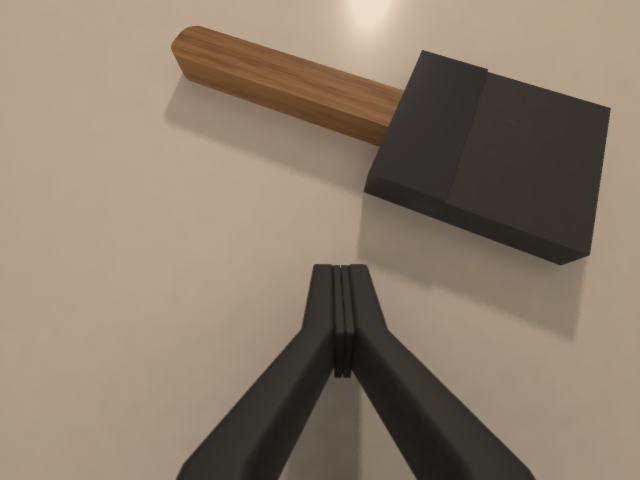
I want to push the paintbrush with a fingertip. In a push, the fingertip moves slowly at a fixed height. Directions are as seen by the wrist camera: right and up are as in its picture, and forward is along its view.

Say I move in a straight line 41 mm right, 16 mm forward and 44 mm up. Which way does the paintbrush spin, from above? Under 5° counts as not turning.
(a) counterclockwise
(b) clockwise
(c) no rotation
a
